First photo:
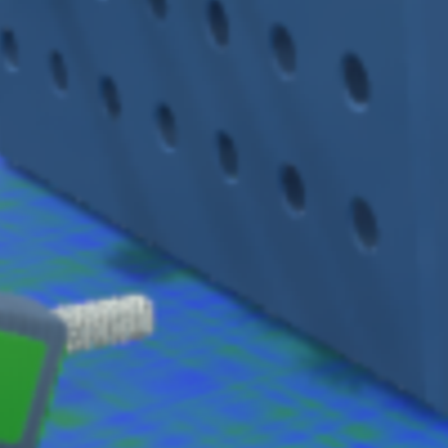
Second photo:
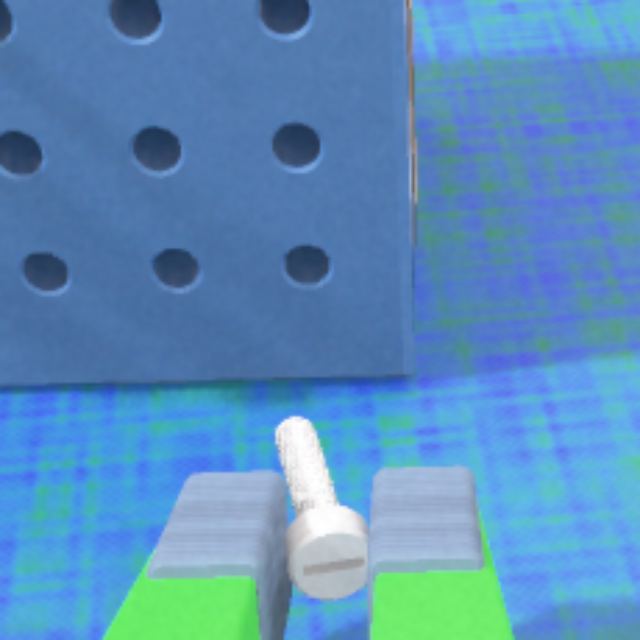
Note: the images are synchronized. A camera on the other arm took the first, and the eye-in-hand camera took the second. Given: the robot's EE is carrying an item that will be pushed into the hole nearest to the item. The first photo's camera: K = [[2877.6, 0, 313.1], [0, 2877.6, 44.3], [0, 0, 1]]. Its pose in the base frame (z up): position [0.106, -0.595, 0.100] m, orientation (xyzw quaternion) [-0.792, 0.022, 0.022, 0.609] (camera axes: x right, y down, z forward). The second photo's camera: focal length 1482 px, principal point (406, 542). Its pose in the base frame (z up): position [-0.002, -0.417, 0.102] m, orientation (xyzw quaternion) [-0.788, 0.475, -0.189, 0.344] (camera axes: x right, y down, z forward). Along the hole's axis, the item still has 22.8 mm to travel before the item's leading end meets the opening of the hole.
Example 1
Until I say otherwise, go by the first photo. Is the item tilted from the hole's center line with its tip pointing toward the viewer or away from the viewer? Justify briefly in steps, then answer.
If it were straight, the item would be seen about 67° from end-on
It's seen about 53° from end-on
Its back end leans 67 - 53 = 14° toward the viewer, so its tip points away from the viewer
=> away

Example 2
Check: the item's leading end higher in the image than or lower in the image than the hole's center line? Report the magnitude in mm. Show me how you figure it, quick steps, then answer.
Tip at (141, 316), hole at (362, 225)
Gap along the axis ≈ 22.8 mm
Pushed straight in, it lands at (363, 262)
Its miss has a component of 36.2 px toward the bottom of the picture
Scale that way ≈ 10.87 px/mm
Offset = 36.2 / 10.87 = 3.3 mm
=> lower, 3.3 mm

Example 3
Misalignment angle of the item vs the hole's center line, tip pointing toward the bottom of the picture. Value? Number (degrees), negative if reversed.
+3

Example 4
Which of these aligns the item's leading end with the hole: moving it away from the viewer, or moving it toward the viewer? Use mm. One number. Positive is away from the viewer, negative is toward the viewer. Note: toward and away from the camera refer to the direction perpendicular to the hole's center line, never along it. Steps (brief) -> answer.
The first photo: tip at (141, 316), hole at (362, 225)
The second photo: tip at (294, 434), hole at (307, 267)
Let g be the gap along the axis, d the offset away from the first photo's camera, and s the offset downward in the first photo
s ≈ 3.3 mm
In the first photo it looks 21.0 mm out along the axis: 0.89 g + 0.46 d = 21.0
In the second photo it looks 0.2 mm across the axis (right is positive): -0.87 d + 0.5 s = 0.2
Solving: g = 22.7 mm, d = 1.7 mm
=> -1.7
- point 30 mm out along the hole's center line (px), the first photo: (65, 296)
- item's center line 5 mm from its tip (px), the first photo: (96, 324)
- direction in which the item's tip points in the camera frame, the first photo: [0.75, -0.07, 0.66]
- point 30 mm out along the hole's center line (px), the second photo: (291, 454)
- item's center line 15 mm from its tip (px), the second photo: (320, 521)
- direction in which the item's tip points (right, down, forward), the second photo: [-0.21, -0.56, 0.80]
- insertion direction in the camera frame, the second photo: [0.00, -0.69, 0.72]
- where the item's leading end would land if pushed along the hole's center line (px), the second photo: (306, 297)
